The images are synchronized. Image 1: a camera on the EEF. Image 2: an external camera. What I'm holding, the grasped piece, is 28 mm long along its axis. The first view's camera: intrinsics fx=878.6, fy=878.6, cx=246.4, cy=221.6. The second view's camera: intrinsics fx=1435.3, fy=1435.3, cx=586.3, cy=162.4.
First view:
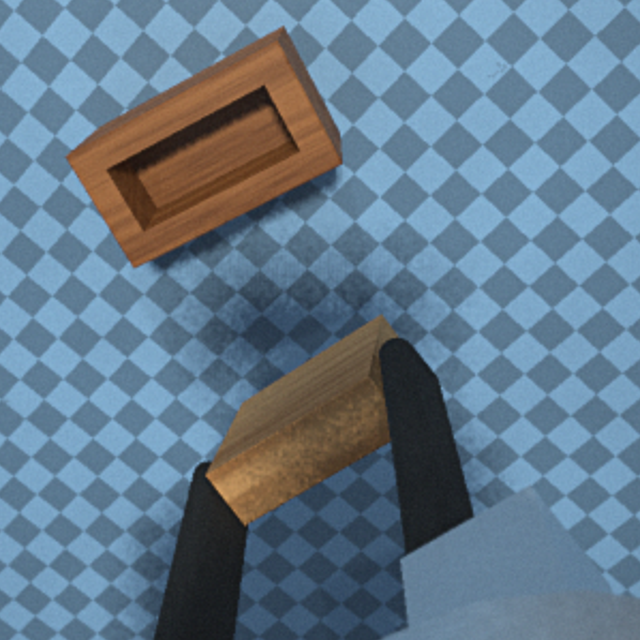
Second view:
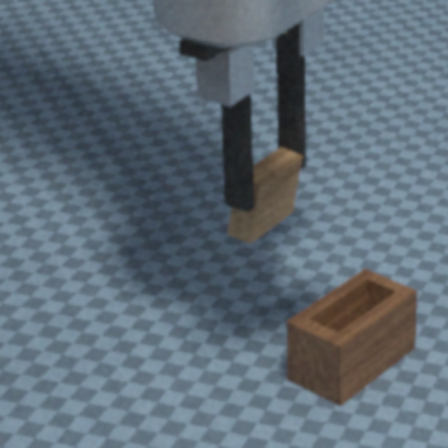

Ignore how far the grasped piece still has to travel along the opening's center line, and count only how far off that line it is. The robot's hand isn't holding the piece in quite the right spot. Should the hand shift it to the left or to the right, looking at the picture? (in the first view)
It should shift it to the left.
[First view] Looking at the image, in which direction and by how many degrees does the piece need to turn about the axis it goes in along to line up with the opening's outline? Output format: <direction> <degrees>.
clockwise 10
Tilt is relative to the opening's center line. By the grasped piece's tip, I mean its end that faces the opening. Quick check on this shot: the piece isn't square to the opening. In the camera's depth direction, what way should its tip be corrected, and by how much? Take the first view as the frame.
Toward the camera, 2°
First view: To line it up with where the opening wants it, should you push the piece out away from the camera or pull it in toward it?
Pull in
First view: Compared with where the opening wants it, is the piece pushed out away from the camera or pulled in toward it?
Pushed out
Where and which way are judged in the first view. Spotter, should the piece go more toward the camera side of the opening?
Yes
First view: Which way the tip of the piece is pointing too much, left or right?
It points too much to the right.
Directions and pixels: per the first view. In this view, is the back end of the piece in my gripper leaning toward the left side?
Yes
